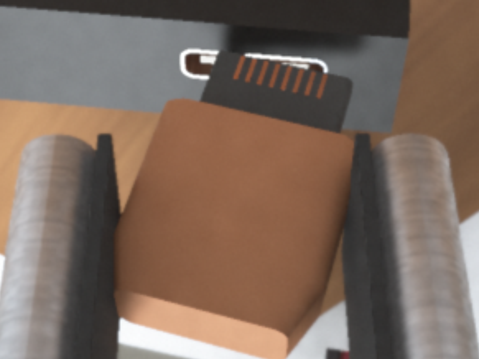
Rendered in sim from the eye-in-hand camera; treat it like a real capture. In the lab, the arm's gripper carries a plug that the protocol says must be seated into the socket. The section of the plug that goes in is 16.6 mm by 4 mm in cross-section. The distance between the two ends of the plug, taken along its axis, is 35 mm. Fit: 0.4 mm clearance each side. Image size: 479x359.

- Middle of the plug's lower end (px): [284, 72]
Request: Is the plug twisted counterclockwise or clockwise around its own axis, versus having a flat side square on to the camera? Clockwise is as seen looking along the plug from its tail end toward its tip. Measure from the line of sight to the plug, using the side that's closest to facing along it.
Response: Counterclockwise
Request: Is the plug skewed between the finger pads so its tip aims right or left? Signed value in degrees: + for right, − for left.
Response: 16
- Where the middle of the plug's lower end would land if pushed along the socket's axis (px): [286, 55]
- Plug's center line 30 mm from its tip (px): [212, 289]
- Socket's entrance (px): [253, 68]
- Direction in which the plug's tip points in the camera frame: [0.29, -0.82, 0.49]
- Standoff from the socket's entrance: 0.26 cm
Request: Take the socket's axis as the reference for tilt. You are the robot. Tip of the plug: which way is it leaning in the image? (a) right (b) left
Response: a
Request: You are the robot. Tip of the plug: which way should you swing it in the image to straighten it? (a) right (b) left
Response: b
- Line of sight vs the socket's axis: 52 degrees
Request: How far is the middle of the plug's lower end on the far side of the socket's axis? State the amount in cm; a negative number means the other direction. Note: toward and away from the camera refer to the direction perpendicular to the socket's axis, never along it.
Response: -0.32
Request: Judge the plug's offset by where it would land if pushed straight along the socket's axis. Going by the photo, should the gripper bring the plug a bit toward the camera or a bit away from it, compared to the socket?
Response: A bit away from the camera, 3.2 mm.
